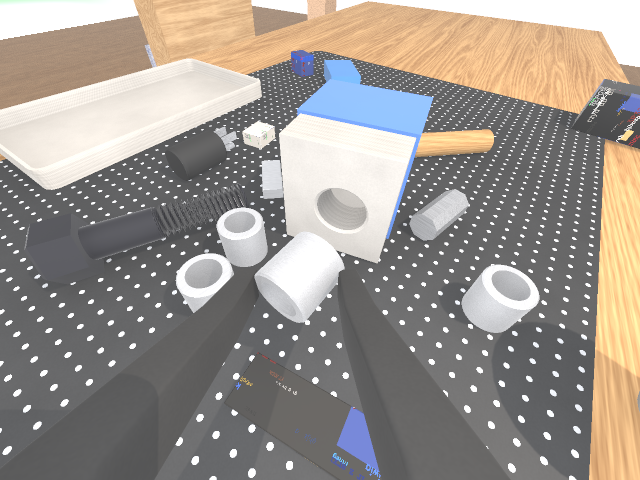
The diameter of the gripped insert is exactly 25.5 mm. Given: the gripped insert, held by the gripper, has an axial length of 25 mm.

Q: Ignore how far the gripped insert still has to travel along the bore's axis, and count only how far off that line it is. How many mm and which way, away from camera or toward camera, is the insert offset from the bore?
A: 11.9 mm toward the camera.
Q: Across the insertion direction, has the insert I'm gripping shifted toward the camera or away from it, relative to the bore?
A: It has shifted toward the camera.
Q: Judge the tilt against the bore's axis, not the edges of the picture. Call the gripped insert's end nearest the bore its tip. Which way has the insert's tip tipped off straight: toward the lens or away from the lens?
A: Toward the lens, by 7.1°.
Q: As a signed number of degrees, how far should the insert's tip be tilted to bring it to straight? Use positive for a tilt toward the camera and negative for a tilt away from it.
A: -7.1°
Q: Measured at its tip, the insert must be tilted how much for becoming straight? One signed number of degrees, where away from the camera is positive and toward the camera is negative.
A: +7.1°
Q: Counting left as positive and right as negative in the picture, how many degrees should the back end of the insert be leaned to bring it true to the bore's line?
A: -14.0°
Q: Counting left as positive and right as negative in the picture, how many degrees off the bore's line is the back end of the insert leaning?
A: 14.0°
